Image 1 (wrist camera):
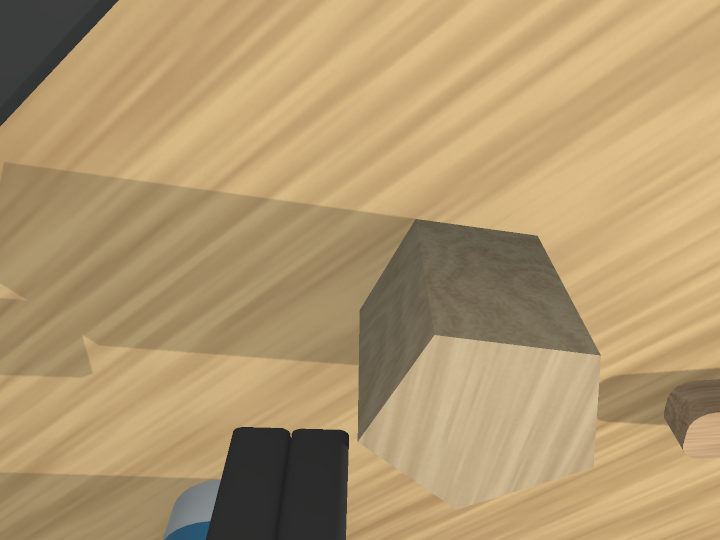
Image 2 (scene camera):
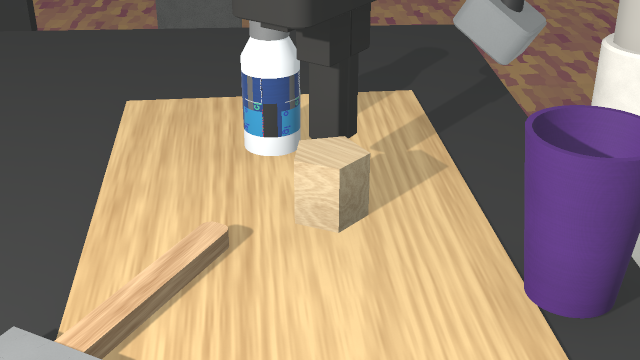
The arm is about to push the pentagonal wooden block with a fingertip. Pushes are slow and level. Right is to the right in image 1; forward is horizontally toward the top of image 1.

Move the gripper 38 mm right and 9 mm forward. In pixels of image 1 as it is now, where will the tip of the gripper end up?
(465, 433)

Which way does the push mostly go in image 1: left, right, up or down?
right

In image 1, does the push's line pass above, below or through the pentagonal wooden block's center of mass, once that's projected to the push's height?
Below it

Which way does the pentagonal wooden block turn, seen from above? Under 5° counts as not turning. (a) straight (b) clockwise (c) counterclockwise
c

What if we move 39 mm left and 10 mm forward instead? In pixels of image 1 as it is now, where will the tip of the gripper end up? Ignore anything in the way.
(111, 428)

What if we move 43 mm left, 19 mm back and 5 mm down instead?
(131, 493)
